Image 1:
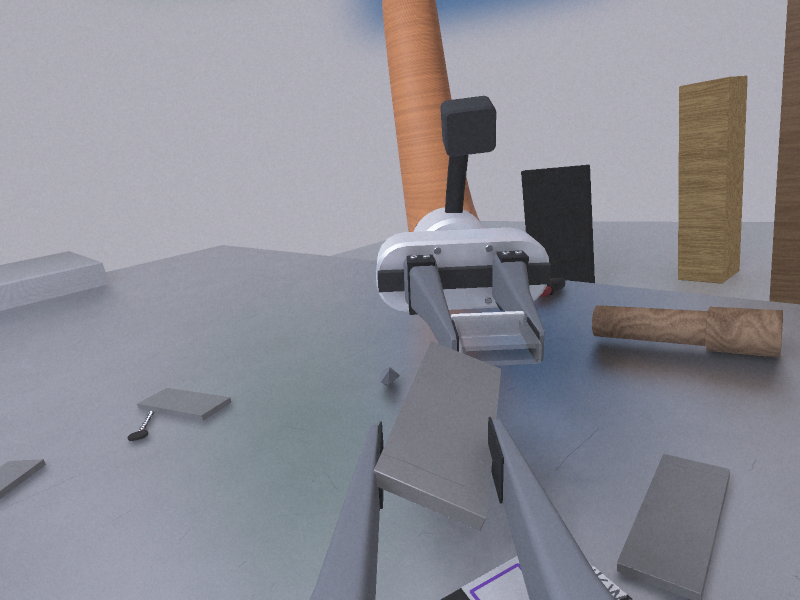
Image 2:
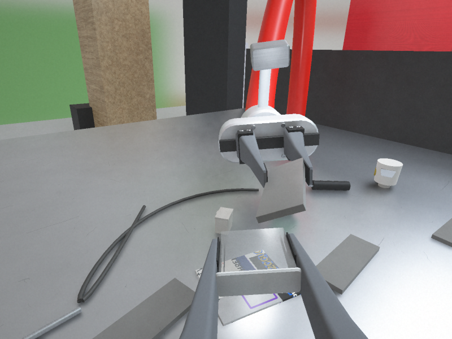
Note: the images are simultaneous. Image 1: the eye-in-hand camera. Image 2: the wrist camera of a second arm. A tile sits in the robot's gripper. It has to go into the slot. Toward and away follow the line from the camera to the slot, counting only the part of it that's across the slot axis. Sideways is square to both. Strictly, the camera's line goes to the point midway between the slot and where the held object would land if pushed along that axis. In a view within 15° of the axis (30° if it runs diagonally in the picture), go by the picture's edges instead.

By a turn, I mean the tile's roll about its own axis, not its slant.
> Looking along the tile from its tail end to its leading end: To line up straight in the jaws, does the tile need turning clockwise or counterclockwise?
counterclockwise
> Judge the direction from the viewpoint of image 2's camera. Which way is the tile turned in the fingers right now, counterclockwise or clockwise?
counterclockwise
